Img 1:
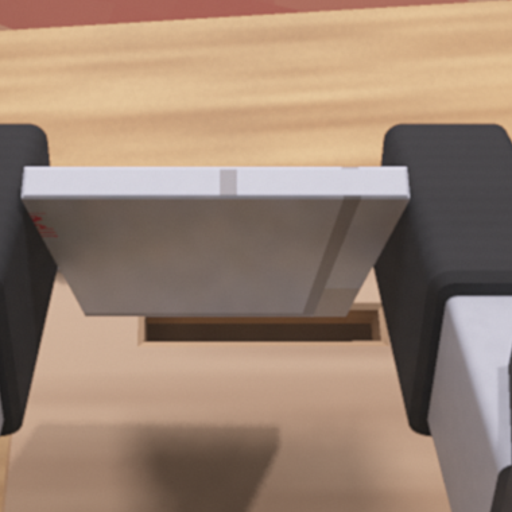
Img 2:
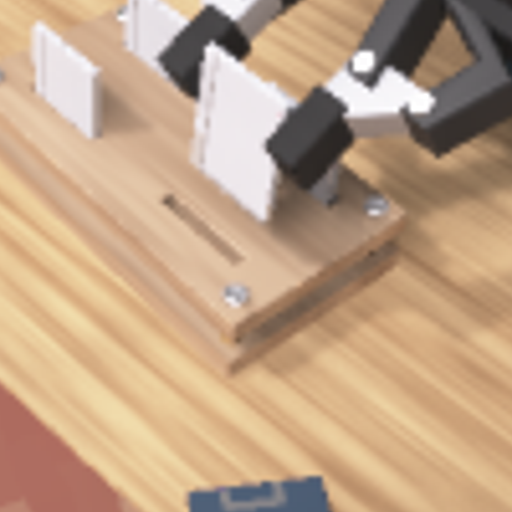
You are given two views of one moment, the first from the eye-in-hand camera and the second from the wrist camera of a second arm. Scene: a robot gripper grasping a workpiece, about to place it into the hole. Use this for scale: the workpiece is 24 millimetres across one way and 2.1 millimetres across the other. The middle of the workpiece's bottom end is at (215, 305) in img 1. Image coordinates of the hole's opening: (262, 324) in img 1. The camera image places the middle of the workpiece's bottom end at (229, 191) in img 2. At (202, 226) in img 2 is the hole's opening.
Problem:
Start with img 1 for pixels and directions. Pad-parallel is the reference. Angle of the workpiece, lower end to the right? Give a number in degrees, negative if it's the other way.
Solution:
0
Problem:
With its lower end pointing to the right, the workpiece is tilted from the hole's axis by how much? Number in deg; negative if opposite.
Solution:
0
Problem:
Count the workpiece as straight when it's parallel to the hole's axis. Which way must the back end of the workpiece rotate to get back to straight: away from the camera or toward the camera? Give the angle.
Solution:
Away from the camera, 3°
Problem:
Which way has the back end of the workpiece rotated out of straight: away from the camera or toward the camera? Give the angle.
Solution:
Toward the camera, 3°
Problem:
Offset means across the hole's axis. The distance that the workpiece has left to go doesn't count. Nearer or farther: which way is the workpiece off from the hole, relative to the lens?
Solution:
Nearer
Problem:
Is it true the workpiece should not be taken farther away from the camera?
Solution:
No
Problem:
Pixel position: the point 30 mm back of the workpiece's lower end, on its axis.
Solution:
(215, 193)
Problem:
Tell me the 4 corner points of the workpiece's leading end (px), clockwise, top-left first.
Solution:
(86, 294), (344, 294), (345, 316), (85, 316)
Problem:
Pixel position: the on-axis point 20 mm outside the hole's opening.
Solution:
(275, 261)
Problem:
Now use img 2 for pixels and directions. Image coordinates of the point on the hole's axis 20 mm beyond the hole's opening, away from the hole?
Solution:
(208, 161)
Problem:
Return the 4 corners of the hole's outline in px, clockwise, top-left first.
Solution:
(160, 198), (172, 192), (246, 255), (234, 263)
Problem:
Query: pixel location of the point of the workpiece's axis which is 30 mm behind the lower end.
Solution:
(247, 81)
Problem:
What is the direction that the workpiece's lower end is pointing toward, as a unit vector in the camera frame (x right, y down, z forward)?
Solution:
[-0.06, 0.78, 0.63]
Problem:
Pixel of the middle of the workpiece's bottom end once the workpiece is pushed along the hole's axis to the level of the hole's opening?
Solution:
(224, 236)
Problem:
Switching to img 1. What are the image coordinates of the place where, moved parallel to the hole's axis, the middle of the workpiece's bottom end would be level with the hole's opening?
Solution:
(213, 343)
